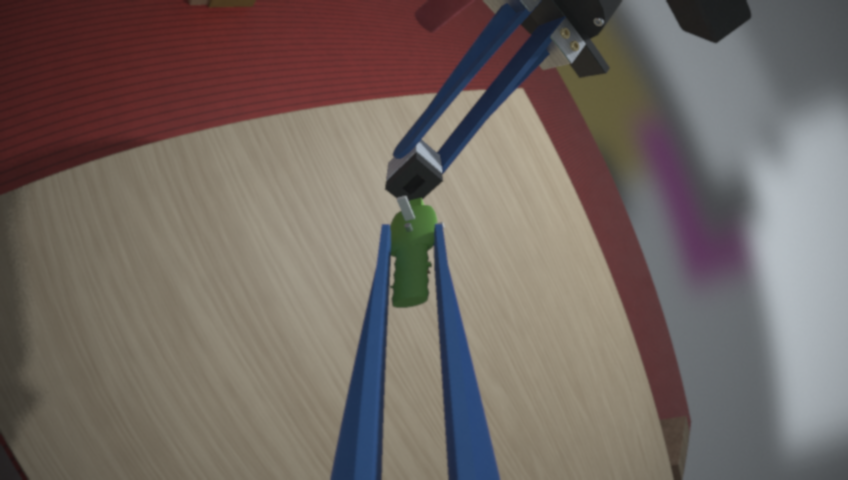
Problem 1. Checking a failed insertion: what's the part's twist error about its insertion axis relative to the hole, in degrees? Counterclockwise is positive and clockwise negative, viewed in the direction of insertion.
-28.5°
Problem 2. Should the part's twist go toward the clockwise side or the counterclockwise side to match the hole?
counterclockwise
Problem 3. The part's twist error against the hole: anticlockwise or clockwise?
The twist error is clockwise.
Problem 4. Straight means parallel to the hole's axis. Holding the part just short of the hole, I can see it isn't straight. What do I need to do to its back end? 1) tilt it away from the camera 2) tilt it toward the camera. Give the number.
2
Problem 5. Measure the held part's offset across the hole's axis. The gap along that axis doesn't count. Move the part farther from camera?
No
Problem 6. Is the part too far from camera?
Yes
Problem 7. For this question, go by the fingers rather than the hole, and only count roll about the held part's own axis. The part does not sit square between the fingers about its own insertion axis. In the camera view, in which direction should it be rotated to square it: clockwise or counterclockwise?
Clockwise
